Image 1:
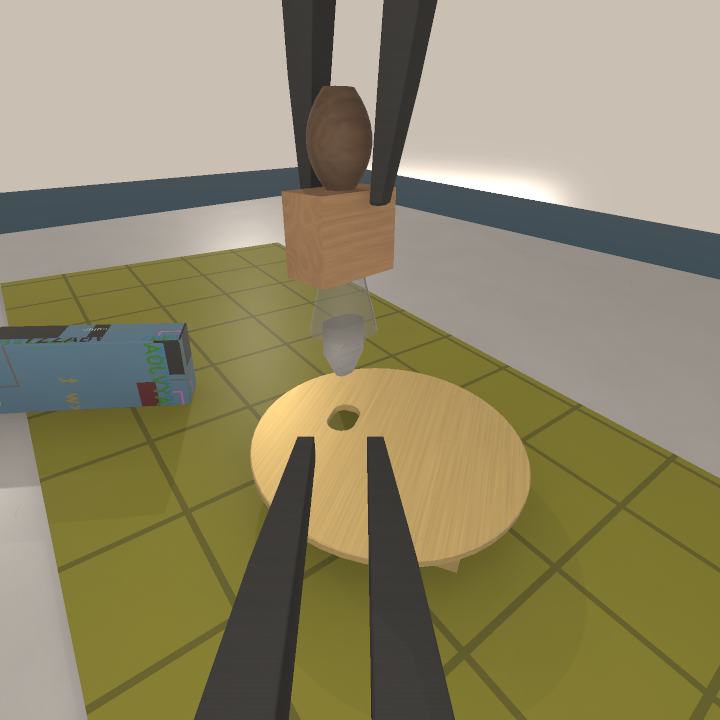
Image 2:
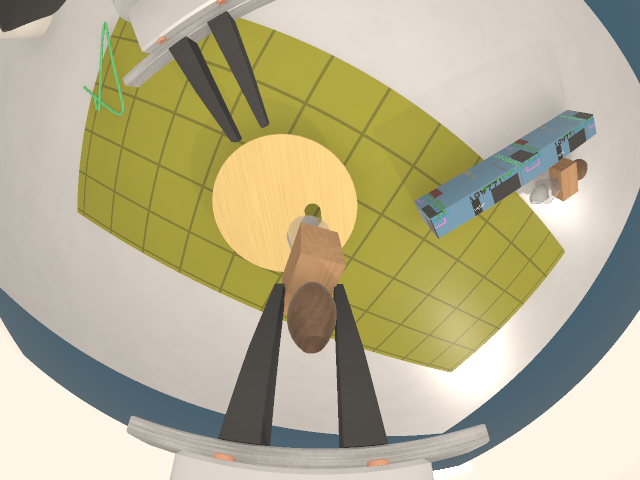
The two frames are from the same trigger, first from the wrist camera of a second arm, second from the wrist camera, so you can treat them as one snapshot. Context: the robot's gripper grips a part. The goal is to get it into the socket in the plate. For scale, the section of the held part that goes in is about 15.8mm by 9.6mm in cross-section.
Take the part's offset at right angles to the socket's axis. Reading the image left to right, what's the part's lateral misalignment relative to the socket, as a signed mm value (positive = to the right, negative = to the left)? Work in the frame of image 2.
-3.1 mm
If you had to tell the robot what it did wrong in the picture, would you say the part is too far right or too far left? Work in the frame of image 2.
I'd say it's too far left.
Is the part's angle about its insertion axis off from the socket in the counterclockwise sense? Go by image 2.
No.
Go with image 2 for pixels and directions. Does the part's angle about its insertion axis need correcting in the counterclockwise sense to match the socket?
Yes.
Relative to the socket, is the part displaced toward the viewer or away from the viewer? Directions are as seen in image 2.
Toward the viewer
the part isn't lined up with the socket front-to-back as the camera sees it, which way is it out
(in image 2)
forward, toward the camera
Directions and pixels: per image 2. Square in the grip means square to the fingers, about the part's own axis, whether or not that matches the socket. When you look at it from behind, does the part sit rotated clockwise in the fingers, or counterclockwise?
clockwise
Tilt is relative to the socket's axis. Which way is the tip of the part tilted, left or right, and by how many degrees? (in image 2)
Left, 4 degrees
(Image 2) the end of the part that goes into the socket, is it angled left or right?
left
